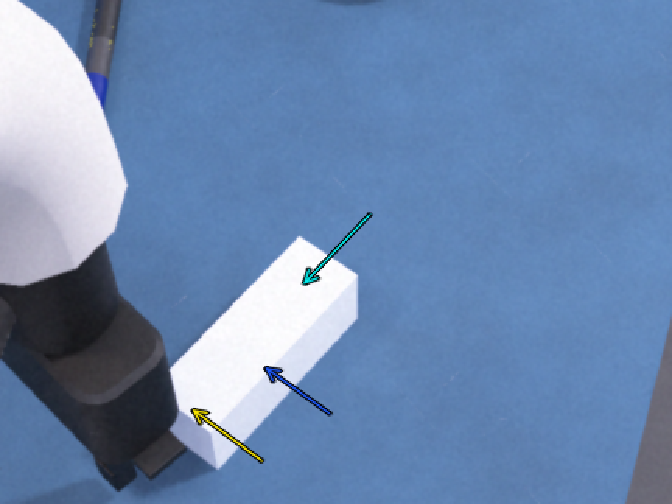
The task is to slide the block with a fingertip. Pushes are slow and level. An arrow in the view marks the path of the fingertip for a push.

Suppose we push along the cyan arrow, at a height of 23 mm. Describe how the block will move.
It slides along with almost no turn.
